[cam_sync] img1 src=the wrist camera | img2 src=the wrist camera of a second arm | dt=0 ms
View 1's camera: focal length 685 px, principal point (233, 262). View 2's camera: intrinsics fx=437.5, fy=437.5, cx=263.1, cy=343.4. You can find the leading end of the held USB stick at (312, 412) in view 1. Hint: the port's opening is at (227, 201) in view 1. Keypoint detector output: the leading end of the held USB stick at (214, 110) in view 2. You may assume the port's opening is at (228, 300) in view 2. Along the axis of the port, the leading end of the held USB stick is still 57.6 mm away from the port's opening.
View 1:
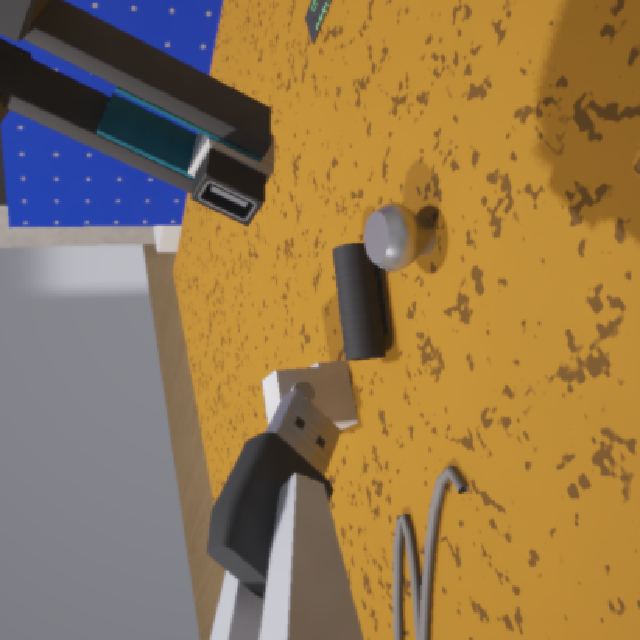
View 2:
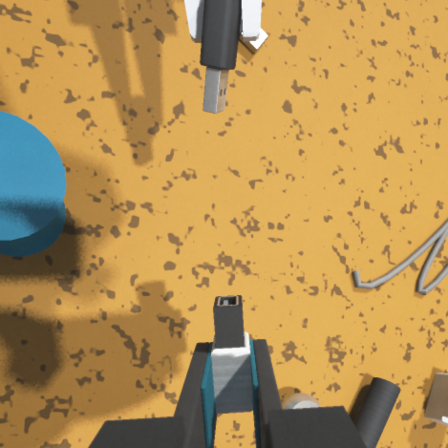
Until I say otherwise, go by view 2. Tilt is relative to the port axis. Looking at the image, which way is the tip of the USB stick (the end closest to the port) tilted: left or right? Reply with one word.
left
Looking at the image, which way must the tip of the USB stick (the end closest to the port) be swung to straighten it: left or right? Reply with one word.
right
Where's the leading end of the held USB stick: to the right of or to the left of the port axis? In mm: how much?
0.5 mm left
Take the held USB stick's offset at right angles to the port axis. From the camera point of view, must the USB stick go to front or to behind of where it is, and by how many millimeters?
To front, 21.7 mm
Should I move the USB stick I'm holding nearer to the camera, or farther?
I should move it nearer.
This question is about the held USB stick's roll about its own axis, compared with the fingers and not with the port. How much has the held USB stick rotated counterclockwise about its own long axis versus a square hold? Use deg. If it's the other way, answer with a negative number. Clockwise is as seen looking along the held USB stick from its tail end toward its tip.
-13
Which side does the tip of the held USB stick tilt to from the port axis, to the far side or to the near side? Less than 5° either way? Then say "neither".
Far side
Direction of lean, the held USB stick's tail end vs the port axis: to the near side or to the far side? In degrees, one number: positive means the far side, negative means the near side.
-17
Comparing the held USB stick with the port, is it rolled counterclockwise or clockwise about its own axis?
Clockwise
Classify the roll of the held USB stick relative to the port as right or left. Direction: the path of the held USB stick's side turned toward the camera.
Left
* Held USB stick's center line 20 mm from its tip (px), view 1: (274, 502)
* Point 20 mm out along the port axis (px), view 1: (221, 249)
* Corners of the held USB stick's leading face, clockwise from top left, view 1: (282, 395), (297, 387), (342, 429), (326, 436)
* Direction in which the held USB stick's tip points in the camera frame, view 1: [0.40, -0.58, 0.71]
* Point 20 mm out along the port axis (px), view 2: (223, 235)
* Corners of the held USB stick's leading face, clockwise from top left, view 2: (202, 111), (211, 107), (224, 110), (216, 114)
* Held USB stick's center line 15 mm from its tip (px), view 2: (219, 55)
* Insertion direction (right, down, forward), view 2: [0.04, 0.95, 0.31]
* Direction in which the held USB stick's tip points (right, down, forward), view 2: [-0.17, 0.82, 0.55]
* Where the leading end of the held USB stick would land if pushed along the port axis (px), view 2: (226, 288)
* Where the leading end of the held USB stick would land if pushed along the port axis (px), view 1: (305, 234)
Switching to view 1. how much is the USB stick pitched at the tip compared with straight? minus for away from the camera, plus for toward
+2°
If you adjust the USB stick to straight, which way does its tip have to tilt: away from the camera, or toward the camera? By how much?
Away from the camera, 2 degrees
